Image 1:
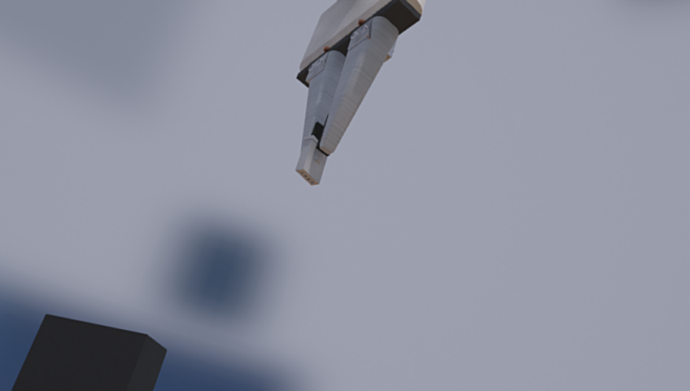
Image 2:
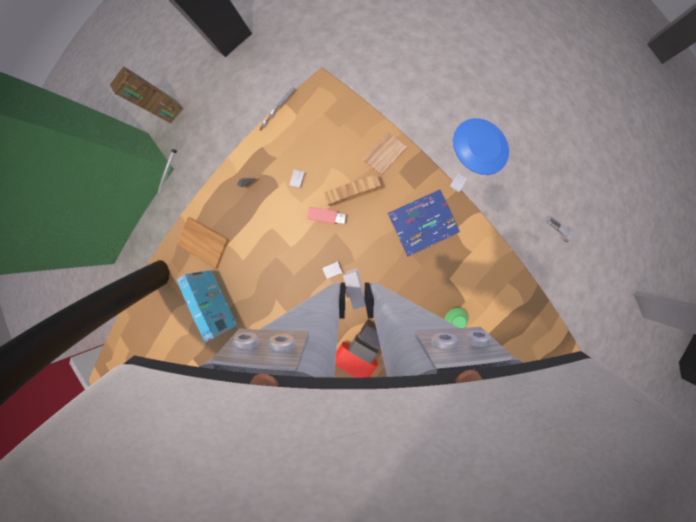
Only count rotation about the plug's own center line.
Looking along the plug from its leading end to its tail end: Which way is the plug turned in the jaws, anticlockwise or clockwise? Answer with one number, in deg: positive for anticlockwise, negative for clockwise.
-17
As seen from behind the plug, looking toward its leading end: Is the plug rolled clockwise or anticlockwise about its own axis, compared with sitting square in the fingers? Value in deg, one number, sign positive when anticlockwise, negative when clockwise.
17
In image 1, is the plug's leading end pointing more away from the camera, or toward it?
toward
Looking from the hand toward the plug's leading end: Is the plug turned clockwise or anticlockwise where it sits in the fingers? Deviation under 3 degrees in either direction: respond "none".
anticlockwise
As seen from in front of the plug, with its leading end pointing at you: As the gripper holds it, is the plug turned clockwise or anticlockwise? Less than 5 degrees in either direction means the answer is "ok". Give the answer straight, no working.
clockwise
